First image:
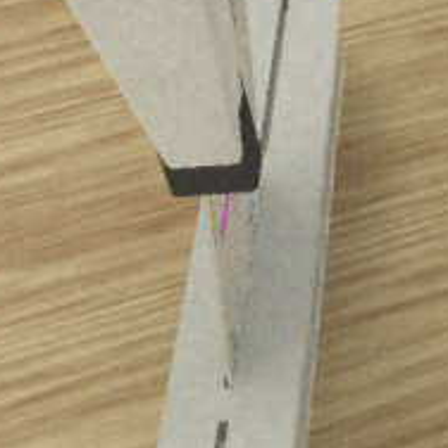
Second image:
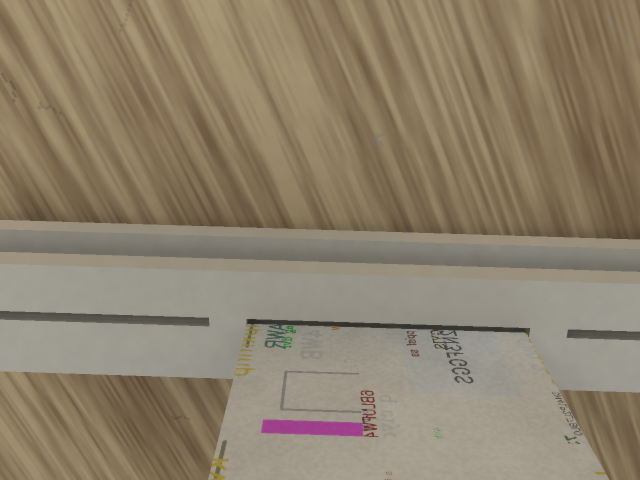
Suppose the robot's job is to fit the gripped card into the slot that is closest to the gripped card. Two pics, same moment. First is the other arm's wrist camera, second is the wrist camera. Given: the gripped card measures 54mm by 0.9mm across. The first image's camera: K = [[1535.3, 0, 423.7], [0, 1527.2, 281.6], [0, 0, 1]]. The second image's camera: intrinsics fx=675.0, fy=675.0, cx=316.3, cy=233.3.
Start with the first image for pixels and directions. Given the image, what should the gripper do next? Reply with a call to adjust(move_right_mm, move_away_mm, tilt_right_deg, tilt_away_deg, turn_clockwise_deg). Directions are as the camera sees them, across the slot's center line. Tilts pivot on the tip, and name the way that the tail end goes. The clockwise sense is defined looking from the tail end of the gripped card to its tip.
adjust(-0.3, 0.4, 0, 0, 0)
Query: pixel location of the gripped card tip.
[246, 276]
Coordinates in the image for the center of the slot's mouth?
[244, 276]
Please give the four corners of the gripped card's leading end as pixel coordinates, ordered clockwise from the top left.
[257, 184], [261, 184], [233, 380], [228, 380]
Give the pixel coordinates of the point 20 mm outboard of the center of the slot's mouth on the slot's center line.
[236, 202]
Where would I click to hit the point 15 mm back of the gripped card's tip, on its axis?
[240, 222]
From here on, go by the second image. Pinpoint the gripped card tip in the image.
[386, 329]
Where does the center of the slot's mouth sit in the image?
[387, 327]
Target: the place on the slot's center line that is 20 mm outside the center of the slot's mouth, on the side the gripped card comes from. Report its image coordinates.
[397, 384]
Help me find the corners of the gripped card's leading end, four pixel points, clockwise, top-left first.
[254, 323], [518, 332], [518, 336], [254, 327]
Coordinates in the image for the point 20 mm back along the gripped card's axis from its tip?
[395, 386]
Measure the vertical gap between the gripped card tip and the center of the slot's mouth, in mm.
0.2
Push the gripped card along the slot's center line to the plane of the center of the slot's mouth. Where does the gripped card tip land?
[386, 329]
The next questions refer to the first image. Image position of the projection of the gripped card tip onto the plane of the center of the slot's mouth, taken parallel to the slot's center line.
[246, 277]
